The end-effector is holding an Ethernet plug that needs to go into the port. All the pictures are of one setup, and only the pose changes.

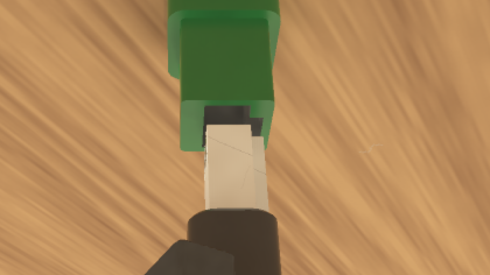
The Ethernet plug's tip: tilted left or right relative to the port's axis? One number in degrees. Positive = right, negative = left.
0
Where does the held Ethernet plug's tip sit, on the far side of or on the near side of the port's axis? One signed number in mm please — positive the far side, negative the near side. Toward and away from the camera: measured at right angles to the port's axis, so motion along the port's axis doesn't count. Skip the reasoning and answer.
-0.1
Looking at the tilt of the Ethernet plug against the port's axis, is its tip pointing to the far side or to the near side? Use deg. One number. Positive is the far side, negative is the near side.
0
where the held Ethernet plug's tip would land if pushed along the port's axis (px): [225, 126]

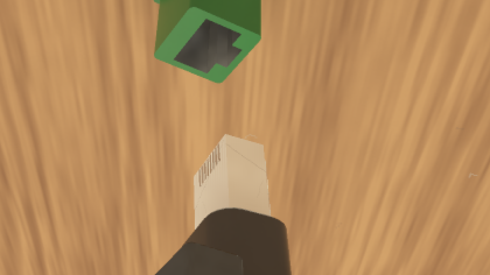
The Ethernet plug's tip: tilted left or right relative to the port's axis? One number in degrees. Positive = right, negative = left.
-4
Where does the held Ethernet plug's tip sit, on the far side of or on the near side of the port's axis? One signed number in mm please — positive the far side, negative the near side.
0.3
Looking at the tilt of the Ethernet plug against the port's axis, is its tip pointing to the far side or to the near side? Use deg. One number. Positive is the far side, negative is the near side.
3
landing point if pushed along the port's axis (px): [231, 49]

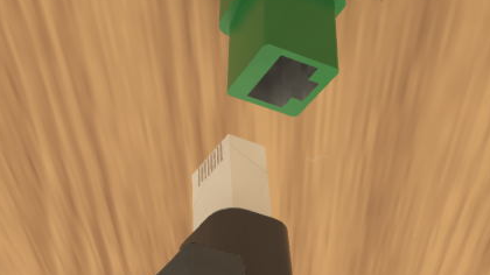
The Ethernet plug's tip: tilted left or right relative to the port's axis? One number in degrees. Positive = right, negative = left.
-4
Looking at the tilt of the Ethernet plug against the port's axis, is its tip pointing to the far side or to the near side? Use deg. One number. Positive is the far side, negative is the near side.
4
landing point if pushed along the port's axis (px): [230, 80]

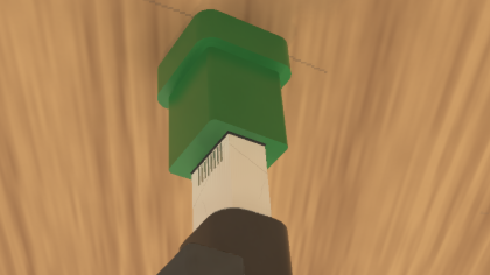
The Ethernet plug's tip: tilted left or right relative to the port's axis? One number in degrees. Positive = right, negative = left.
0
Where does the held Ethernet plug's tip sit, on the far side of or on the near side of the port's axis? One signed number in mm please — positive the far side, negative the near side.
0.0
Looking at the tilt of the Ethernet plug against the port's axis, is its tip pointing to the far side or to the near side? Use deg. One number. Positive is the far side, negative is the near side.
0
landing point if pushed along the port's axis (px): [227, 159]

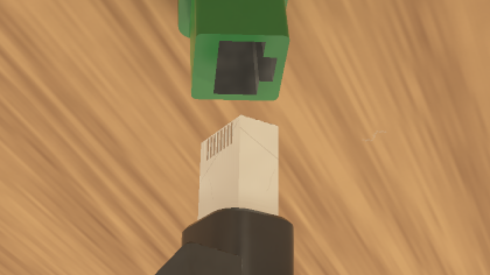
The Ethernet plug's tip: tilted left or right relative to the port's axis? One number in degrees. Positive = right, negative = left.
5
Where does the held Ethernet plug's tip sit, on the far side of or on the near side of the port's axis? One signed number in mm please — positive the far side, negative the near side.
3.4
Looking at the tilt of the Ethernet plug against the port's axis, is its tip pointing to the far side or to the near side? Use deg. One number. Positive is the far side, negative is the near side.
-13
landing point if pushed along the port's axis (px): [235, 83]

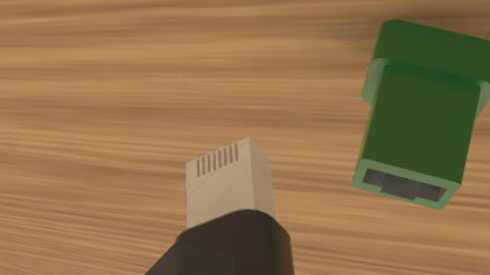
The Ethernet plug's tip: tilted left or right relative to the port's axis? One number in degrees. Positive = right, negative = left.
-18
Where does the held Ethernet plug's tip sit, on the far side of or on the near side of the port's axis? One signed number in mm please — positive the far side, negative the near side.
1.4
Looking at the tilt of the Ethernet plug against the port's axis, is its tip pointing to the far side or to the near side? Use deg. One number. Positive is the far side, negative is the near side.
21
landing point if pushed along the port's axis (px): [232, 143]
